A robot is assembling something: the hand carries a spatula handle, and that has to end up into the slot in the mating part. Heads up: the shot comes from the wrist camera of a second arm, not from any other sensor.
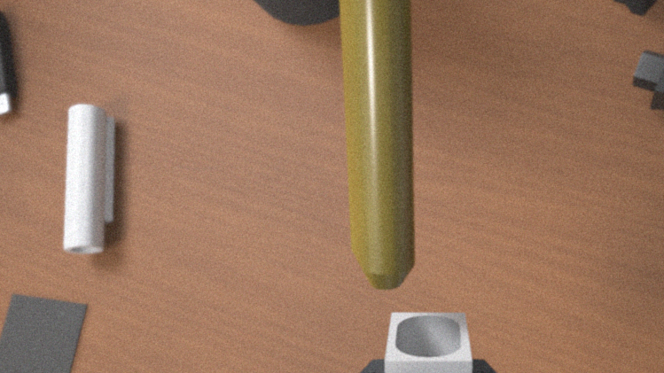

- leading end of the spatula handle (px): (382, 277)
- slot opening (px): (428, 334)
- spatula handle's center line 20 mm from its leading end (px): (379, 157)
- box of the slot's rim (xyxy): [395, 315, 461, 357]
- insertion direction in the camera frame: [0.00, 0.98, 0.20]
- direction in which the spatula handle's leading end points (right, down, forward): [0.01, 0.95, 0.32]
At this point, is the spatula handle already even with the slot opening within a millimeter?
no
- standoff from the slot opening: 9.3 mm
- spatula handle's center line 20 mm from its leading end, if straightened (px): (381, 154)
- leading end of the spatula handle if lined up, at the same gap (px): (428, 279)
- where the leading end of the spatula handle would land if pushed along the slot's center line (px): (383, 331)
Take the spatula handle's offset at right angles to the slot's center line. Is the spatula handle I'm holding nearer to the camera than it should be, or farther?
It's farther than it should be.
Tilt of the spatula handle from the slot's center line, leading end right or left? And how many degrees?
1 degree right
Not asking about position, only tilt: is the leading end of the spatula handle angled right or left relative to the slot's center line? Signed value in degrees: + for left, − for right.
-1
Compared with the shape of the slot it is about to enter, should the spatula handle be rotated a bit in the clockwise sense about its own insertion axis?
Yes
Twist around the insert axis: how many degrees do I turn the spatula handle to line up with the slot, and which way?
18°, clockwise
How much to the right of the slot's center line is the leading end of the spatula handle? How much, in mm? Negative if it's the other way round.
-7.3
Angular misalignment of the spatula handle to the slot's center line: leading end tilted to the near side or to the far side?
far side
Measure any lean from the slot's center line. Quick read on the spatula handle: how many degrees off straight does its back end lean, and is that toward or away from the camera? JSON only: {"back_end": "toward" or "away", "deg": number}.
{"back_end": "toward", "deg": 7}
